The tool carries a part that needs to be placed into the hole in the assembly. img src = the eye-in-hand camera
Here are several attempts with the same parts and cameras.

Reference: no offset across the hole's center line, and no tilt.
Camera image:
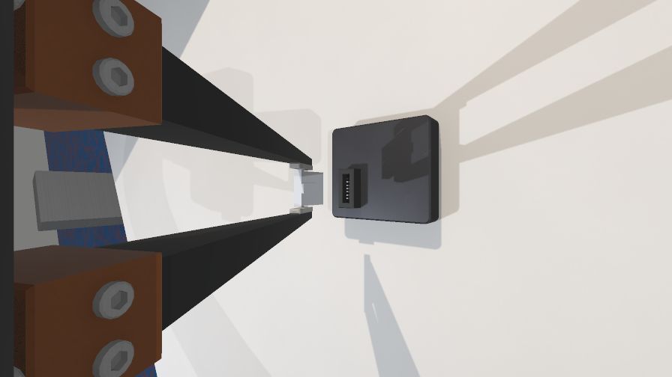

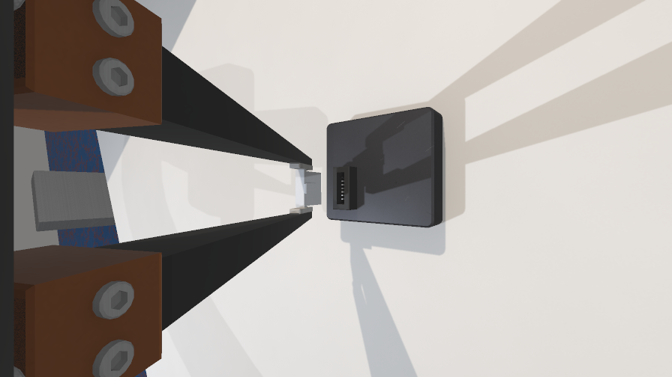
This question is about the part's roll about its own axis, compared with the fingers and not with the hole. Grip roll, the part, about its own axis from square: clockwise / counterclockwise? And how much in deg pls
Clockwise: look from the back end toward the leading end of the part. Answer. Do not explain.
1° counterclockwise
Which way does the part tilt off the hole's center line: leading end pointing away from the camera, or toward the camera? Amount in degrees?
10° away
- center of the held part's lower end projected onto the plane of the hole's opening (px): (329, 188)

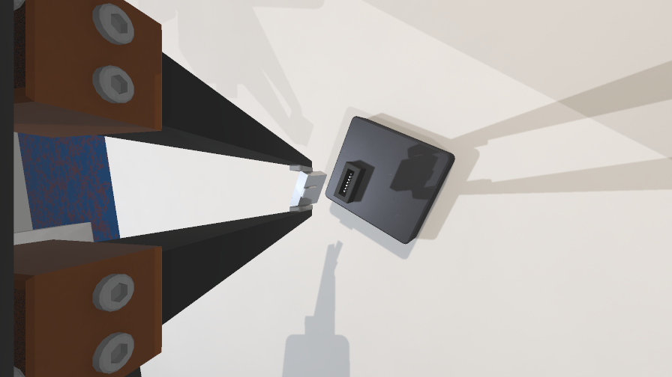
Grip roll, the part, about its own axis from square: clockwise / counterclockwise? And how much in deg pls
27° clockwise
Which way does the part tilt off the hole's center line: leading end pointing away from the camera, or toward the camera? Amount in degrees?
0°
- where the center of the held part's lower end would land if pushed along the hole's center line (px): (346, 183)

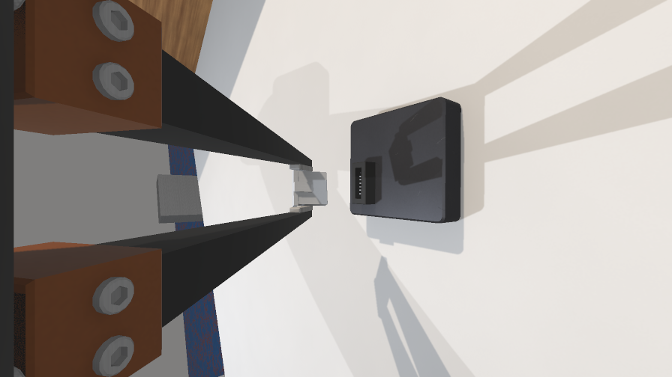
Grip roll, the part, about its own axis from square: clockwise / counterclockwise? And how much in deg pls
13° counterclockwise
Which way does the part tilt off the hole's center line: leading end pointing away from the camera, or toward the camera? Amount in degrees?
21° toward
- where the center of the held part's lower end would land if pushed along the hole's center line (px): (357, 189)

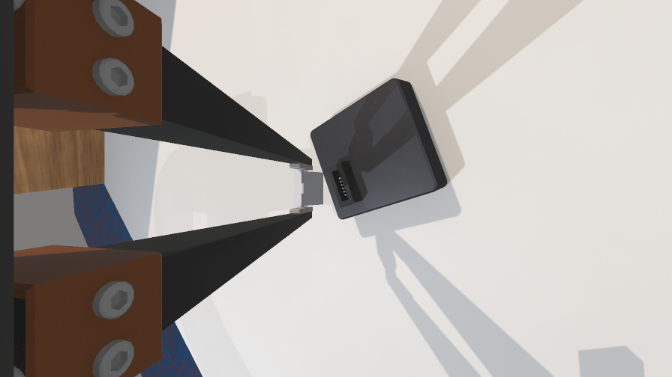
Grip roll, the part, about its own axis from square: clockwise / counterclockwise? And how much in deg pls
0°
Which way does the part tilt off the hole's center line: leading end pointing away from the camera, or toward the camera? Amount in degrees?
5° away
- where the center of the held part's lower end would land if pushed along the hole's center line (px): (333, 185)

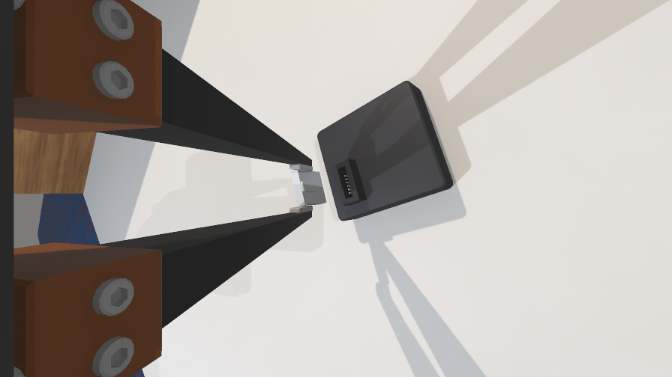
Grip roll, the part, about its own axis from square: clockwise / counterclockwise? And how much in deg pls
16° counterclockwise
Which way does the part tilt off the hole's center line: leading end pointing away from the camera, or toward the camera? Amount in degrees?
0°
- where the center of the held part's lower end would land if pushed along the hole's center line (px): (333, 188)

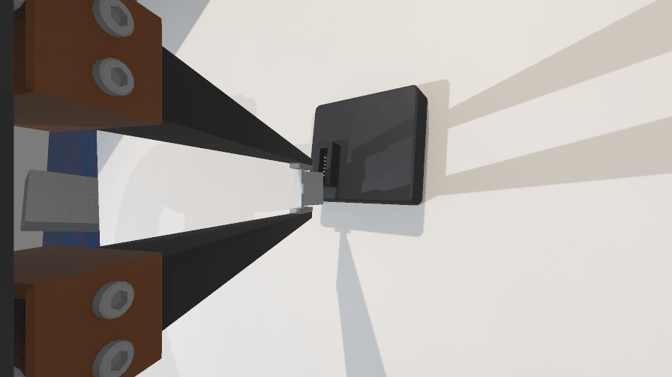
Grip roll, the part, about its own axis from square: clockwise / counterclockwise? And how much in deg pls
0°
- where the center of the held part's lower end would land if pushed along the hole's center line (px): (321, 188)

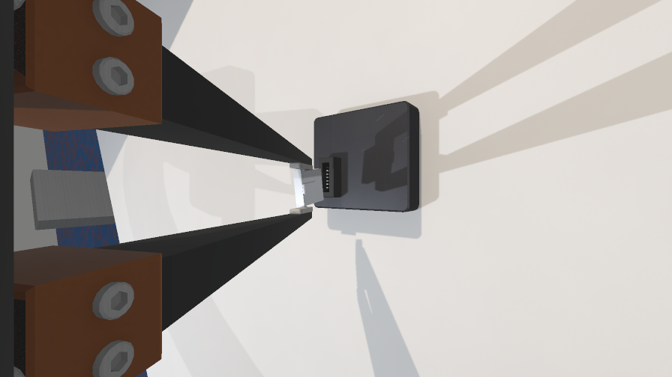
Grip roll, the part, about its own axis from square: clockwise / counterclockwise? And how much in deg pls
0°
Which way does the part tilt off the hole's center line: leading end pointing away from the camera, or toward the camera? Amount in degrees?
4° away
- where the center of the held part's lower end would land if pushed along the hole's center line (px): (335, 184)
